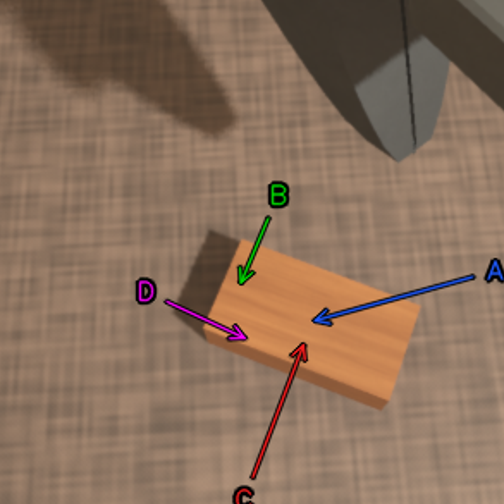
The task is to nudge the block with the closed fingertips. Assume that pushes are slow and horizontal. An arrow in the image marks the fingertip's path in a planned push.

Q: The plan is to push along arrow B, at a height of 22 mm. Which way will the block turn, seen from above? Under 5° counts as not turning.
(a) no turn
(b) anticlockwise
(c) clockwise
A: b
